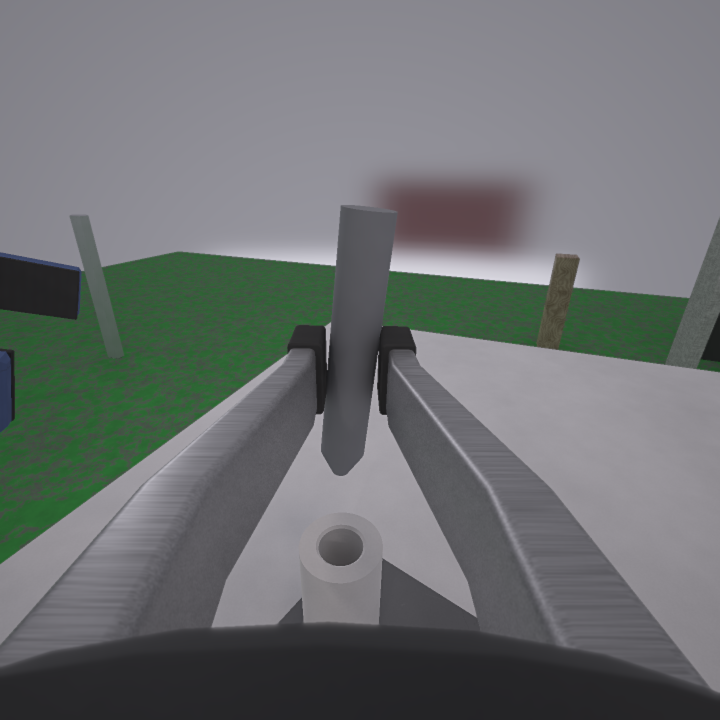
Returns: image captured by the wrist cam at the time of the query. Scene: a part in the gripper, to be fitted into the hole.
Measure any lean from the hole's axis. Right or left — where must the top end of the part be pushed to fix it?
It must be pushed to the left.
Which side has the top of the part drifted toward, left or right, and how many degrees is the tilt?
Right, 5°
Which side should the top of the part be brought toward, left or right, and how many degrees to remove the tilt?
Left, 5°
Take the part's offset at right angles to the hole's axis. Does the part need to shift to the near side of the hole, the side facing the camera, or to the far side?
near
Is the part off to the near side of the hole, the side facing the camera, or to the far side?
far
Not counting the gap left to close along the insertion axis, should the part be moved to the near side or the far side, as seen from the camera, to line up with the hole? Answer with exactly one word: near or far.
near
